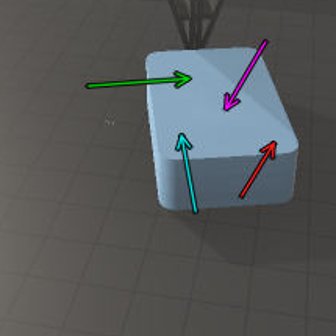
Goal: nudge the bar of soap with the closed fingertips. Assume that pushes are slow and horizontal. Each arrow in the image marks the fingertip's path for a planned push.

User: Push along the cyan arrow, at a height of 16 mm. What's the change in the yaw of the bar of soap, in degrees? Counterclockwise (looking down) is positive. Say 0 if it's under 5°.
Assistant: -11
